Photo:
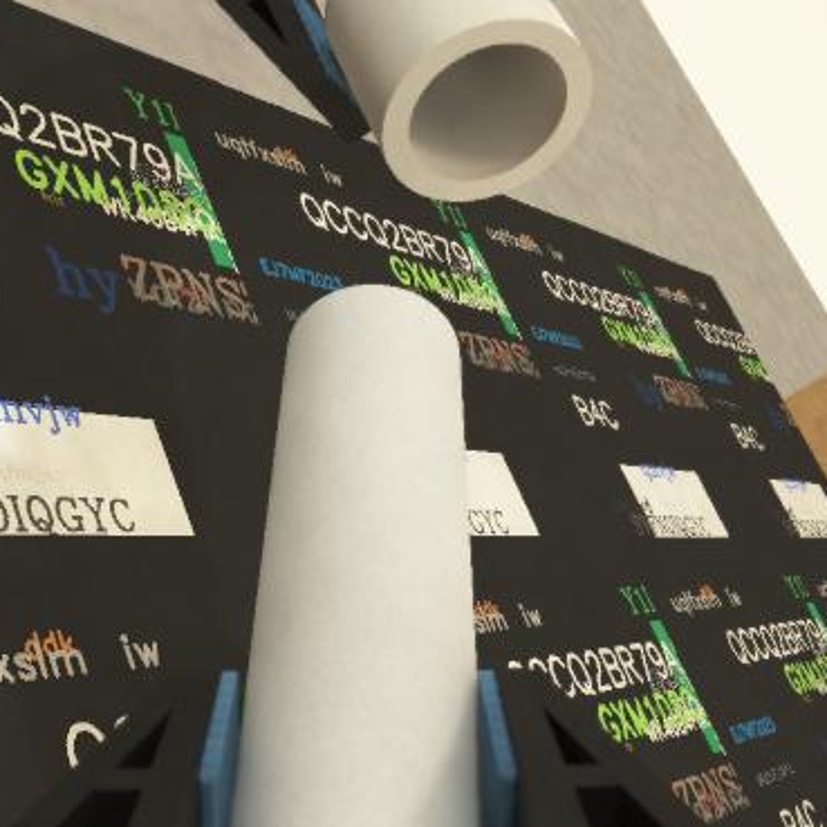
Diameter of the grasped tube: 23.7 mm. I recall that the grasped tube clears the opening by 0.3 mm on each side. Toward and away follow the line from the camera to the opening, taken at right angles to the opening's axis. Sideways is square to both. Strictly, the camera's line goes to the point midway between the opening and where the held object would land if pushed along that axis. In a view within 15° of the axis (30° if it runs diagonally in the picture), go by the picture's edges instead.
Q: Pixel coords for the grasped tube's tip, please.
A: [373, 357]
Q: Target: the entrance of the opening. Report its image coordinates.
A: [488, 114]
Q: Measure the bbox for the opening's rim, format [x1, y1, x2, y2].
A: [409, 43, 567, 180]
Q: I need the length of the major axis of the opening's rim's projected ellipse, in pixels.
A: 170
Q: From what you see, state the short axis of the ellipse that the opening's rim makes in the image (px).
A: 122
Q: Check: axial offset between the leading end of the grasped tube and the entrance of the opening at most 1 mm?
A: No
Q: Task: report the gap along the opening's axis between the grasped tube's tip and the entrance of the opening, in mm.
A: 25.8
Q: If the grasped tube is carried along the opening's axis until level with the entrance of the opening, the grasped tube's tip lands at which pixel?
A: [321, 234]
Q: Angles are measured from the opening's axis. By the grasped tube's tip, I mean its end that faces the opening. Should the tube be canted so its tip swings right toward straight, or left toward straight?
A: Left
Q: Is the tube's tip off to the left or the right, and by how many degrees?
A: The right, 12°
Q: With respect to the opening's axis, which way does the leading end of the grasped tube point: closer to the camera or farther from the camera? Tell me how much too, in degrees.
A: 19 degrees farther
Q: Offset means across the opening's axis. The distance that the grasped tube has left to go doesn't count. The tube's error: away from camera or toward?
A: Away from the camera.
